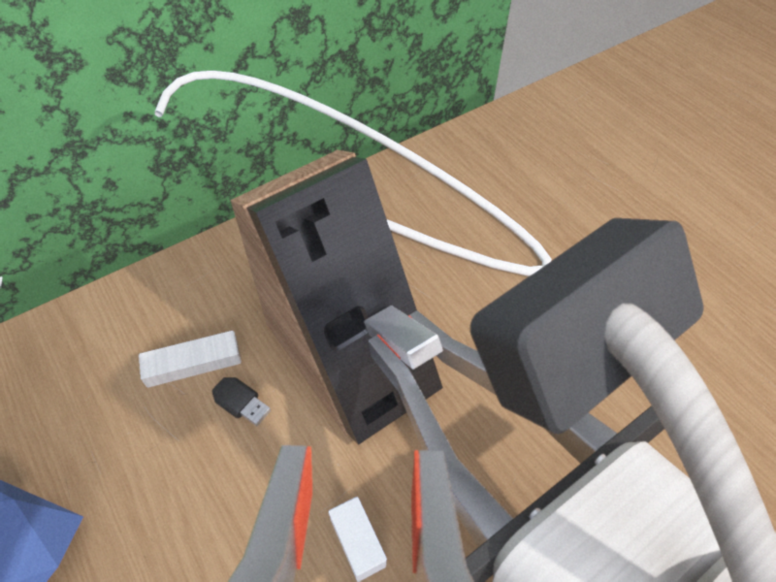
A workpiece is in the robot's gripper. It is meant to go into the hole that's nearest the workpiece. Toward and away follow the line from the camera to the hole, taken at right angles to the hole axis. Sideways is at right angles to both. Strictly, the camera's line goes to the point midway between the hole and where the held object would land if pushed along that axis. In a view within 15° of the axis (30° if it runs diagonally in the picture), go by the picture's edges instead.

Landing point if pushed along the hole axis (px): (377, 318)
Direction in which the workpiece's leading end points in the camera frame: [-0.47, -0.29, 0.83]

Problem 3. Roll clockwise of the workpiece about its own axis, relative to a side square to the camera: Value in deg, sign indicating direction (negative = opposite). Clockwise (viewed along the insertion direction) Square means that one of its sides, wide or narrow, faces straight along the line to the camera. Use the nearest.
30

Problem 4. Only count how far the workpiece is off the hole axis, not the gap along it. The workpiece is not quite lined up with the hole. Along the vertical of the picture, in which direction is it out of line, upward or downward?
Upward

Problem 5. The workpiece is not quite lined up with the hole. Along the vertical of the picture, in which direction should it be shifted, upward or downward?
Downward
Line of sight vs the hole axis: 33°
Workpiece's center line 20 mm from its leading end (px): (398, 333)
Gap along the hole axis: 3 mm
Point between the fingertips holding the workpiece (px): (394, 333)

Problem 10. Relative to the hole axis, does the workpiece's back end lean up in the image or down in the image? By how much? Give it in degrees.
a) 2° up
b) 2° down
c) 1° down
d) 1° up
b

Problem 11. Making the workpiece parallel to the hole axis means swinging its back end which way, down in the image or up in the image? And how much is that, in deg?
2° up
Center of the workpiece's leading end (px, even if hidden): (380, 320)
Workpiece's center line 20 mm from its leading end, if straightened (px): (400, 332)
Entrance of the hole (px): (347, 328)
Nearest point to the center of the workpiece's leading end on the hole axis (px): (350, 330)

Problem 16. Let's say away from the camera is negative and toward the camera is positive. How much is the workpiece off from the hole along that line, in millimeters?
-12 mm

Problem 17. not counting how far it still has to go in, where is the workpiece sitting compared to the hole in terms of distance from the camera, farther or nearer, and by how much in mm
farther, 12 mm
